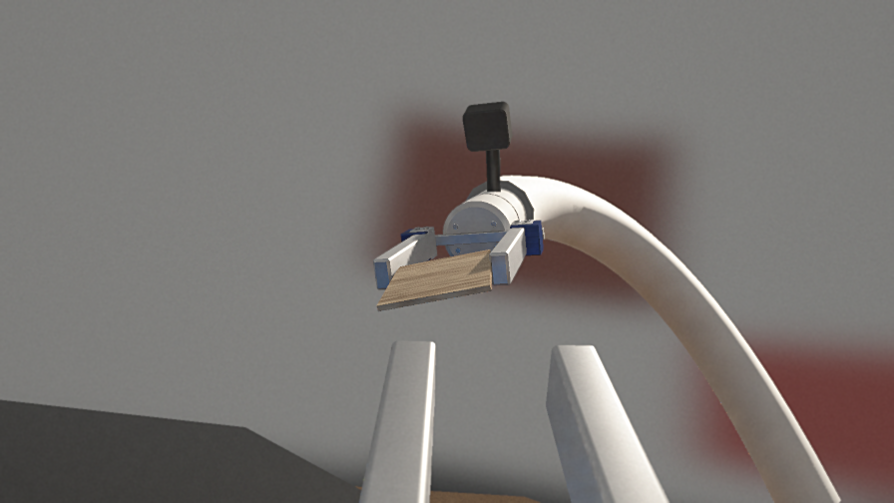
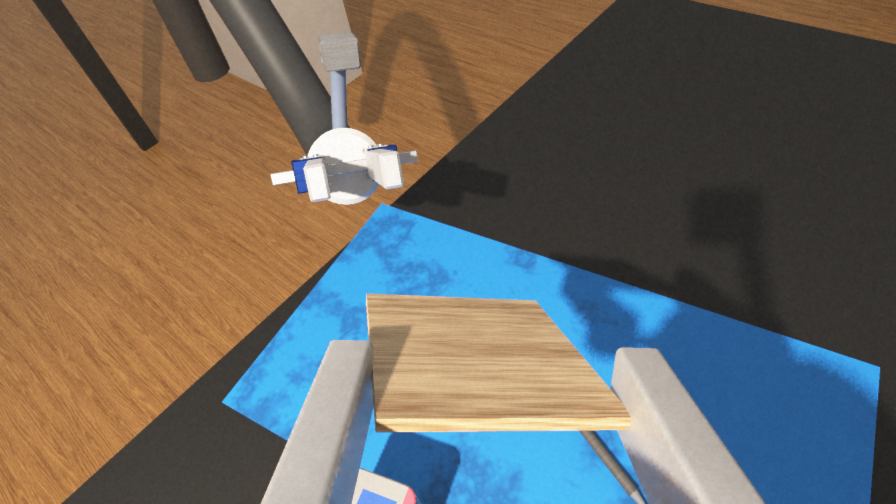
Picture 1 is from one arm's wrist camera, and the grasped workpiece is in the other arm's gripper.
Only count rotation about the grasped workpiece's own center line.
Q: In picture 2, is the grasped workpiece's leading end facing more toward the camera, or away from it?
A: Away
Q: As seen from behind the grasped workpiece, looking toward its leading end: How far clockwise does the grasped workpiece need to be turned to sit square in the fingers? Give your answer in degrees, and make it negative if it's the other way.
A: -5
